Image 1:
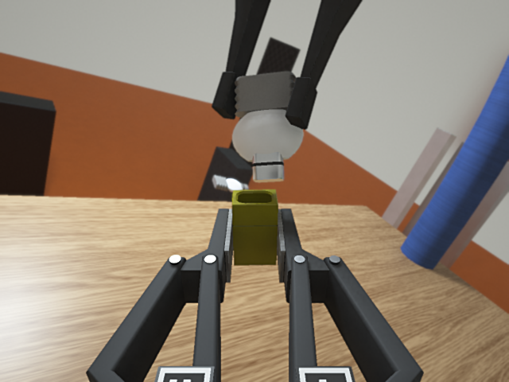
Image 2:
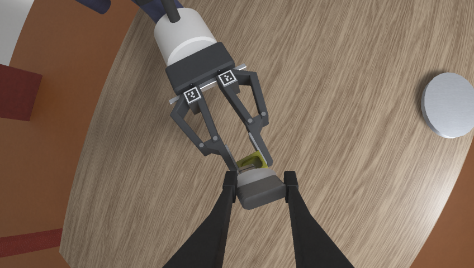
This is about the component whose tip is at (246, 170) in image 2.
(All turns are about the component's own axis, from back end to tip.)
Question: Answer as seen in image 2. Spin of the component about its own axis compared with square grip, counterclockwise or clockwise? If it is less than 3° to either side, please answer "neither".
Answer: counterclockwise
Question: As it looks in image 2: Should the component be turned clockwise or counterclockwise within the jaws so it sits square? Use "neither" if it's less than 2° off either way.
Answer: clockwise
